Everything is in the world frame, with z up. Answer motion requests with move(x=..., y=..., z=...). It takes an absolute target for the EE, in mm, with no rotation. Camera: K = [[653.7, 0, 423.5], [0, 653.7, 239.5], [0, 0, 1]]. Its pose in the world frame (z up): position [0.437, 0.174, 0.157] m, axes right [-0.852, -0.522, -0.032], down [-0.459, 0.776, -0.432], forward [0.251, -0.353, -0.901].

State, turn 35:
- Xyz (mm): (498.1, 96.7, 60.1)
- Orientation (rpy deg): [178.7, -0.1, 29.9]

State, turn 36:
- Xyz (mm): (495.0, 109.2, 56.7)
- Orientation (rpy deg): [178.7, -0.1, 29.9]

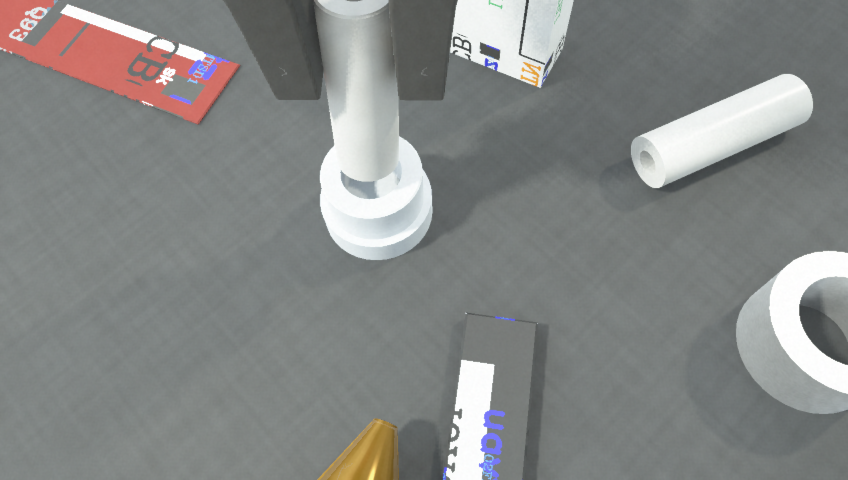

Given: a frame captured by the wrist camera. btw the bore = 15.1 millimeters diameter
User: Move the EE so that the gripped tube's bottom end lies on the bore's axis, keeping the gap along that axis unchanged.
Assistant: move(x=494.9, y=109.4, z=56.7)
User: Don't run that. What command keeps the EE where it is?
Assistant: move(x=495.0, y=109.2, z=56.7)
